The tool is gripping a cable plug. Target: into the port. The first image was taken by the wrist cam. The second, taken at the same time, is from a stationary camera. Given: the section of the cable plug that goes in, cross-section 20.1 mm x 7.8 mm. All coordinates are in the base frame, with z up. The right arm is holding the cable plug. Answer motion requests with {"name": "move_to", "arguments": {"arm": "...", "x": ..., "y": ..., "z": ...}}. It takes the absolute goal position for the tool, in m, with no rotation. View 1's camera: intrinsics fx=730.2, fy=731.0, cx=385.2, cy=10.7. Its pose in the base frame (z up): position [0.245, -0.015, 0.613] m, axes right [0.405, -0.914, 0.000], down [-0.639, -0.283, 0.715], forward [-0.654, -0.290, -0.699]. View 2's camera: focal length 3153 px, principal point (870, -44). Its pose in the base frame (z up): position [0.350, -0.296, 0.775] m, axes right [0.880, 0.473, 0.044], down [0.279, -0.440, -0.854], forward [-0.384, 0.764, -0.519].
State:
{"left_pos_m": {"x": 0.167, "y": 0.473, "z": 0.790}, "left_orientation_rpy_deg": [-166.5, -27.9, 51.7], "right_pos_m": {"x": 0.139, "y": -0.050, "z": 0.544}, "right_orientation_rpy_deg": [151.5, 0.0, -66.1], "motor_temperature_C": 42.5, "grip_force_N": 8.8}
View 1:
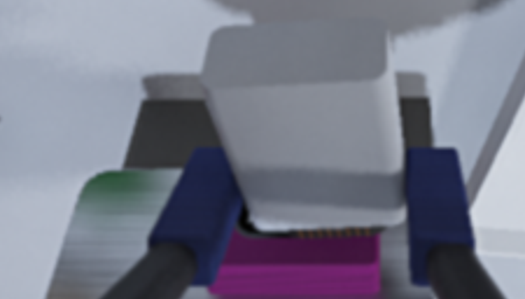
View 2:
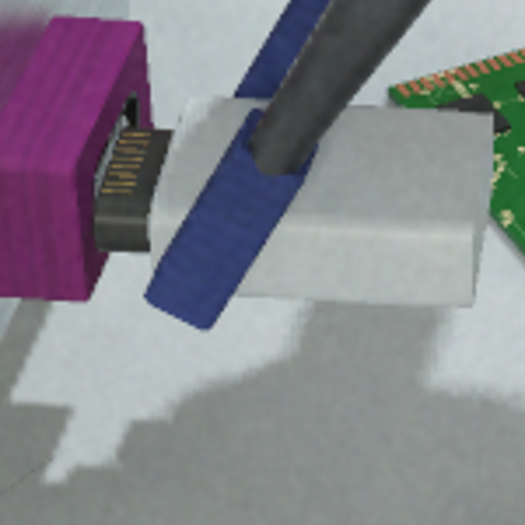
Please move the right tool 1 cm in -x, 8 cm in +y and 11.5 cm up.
{"name": "move_to", "arguments": {"arm": "right", "x": 0.129, "y": 0.030, "z": 0.659}}
